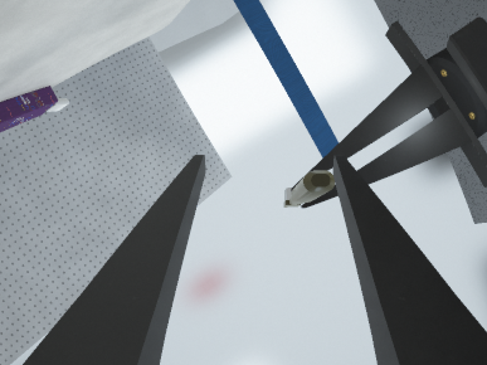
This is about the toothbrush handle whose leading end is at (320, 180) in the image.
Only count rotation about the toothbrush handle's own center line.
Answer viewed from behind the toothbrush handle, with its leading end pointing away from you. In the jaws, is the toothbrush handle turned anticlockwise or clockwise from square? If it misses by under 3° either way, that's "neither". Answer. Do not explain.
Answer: Anticlockwise
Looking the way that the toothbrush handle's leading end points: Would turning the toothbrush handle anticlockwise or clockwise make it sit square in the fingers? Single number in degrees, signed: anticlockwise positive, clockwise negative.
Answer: -29
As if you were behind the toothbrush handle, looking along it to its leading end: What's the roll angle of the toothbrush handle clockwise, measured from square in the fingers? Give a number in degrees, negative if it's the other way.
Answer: -29
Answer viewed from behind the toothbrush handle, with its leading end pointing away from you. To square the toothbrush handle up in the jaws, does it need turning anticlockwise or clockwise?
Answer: Clockwise
